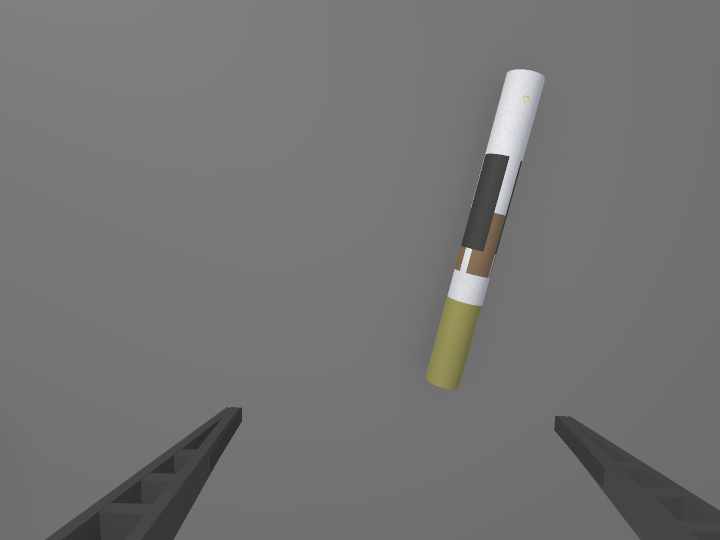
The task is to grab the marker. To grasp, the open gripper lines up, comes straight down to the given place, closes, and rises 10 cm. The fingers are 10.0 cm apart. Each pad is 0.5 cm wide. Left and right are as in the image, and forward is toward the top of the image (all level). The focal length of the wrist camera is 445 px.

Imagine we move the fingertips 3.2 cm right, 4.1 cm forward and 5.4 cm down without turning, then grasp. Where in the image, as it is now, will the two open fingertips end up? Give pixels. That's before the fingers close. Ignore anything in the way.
[348, 267] and [583, 272]

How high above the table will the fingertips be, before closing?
1.9 cm

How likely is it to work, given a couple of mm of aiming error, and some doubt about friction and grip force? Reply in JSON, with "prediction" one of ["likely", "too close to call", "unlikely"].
{"prediction": "unlikely"}
